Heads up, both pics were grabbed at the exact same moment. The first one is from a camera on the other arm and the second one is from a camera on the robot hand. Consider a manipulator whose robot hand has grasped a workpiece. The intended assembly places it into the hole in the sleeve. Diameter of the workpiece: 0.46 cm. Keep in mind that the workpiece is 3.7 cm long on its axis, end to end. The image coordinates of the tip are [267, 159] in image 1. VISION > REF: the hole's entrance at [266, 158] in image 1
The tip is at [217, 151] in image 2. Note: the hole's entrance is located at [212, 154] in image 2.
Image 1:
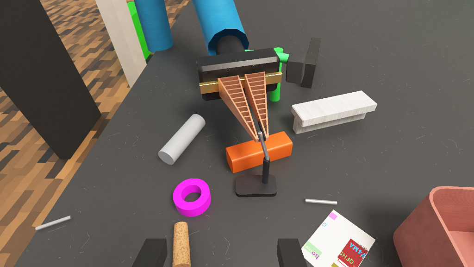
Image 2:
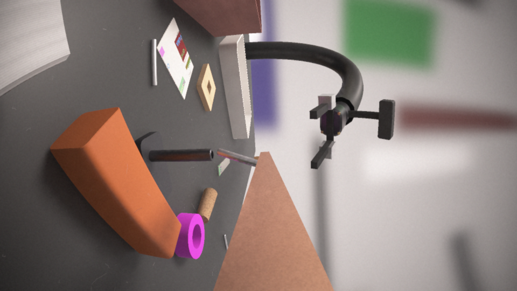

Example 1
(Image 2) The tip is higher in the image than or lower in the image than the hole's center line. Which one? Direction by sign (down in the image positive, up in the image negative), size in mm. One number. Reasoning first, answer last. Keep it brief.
Tip at [217, 151], hole at [212, 154]
Gap along the axis ≈ 2.9 mm
Pushed straight in, it lands at [213, 151]
Its miss has a component of 3.1 px up in the image
Scale that way ≈ 1.57 px/mm
Offset = 3.1 / 1.57 = 2.0 mm
Answer: -2.0
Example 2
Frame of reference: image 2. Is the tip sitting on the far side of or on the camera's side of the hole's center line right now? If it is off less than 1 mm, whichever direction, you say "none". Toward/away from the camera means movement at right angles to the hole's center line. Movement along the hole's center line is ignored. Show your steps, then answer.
Image 2: tip at [217, 151], hole at [212, 154]
Image 1: tip at [267, 159], hole at [266, 158]
Let g be the gap along the axis, d the offset away from image 2's camera, and s the offset downward in image 2
s ≈ -2.0 mm
In image 2 it looks 3.7 mm out along the axis: 0.96 g + 0.29 d = 3.7
In image 1 it looks -0.7 mm out along the axis: 0.65 g - 0.74 d + 0.17 s = -0.7
Solving: g = 2.9 mm, d = 3.1 mm
Answer: Far side
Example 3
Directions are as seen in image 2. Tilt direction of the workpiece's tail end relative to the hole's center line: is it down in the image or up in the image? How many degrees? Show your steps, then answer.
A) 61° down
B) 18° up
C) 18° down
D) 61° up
Tip at [217, 151]
20 mm back along its center line: [247, 160]
If it were straight, that would be at [248, 150]
The difference has a component of 9.9 px down in the image
At about 1.61 px/mm, that's 9.9 / 1.61 = 6.1 mm
Its tail end leans asin(6.1 / 20) = 18° that way, so its tip points up in the image
Answer: C
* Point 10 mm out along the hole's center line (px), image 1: [266, 152]
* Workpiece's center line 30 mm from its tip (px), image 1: [261, 137]
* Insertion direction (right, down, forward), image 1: [0.04, 0.72, 0.69]
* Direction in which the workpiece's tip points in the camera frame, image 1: [0.29, 0.82, 0.49]
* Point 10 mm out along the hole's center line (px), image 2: [227, 154]
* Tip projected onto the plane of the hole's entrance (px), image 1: [267, 160]
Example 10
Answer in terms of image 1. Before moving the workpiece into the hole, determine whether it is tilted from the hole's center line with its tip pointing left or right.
Right
